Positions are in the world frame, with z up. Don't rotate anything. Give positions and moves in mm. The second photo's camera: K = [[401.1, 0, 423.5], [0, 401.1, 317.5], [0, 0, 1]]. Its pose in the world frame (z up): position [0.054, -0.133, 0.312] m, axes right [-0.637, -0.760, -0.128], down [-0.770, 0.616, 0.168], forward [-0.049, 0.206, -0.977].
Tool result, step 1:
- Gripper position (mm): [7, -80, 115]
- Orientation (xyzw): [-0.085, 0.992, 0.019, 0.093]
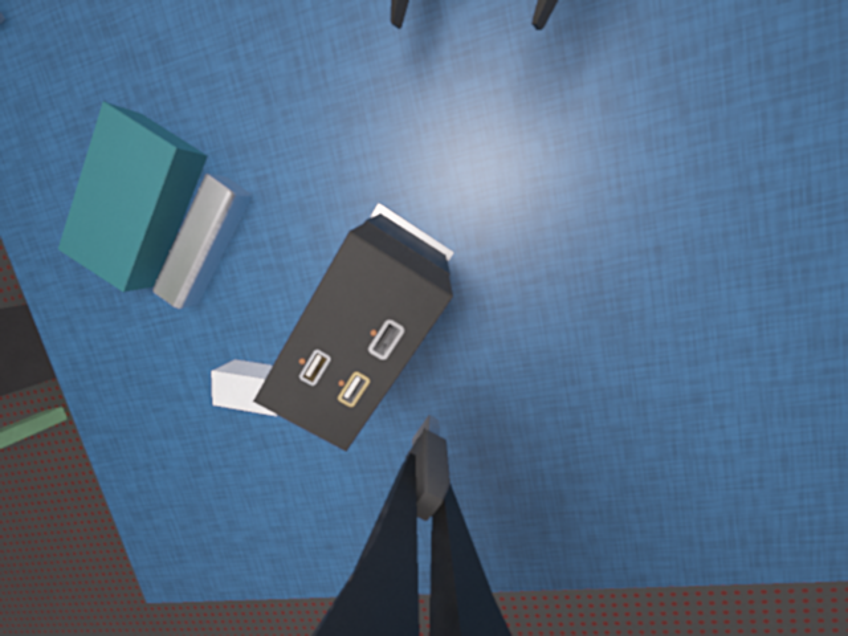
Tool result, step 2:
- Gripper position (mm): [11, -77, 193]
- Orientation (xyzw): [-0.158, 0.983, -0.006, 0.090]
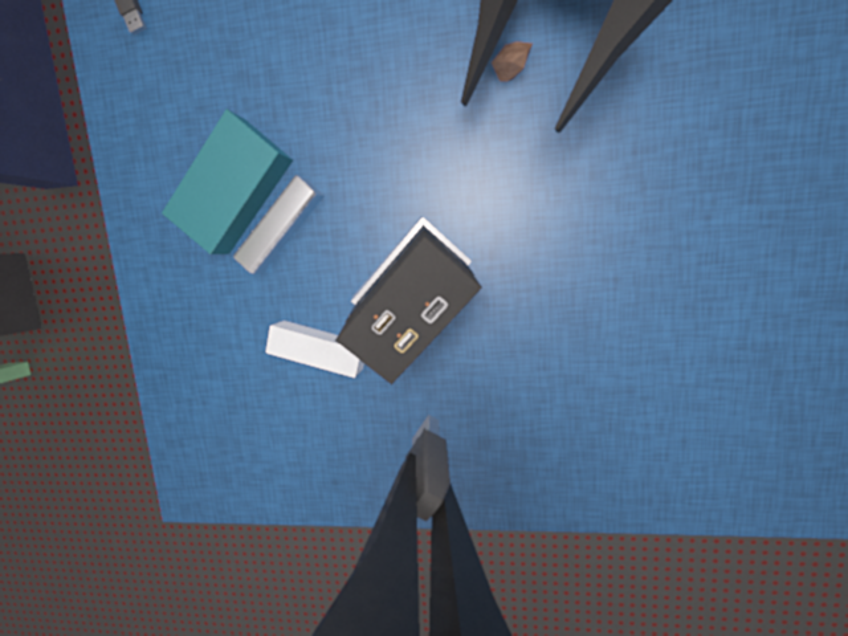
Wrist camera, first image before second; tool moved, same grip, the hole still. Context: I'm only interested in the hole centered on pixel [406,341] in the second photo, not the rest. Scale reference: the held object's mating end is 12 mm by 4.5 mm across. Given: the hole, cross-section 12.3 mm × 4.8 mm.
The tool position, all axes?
[11, -77, 193]
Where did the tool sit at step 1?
[7, -80, 115]
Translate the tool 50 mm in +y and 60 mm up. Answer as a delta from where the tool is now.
[0, 50, 60]
